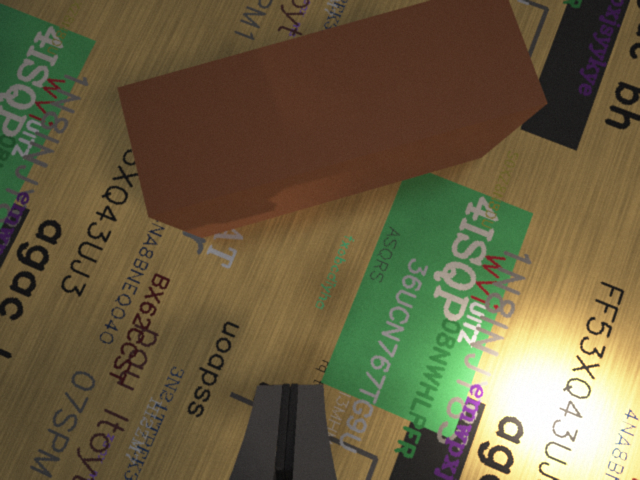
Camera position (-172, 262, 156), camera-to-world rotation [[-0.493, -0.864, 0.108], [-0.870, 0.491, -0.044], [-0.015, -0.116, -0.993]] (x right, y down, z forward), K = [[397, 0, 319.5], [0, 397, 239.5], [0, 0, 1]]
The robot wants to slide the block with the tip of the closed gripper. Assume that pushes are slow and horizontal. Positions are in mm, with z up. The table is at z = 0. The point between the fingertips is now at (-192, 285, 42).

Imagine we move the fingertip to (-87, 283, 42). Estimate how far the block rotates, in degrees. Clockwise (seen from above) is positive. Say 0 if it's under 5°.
34
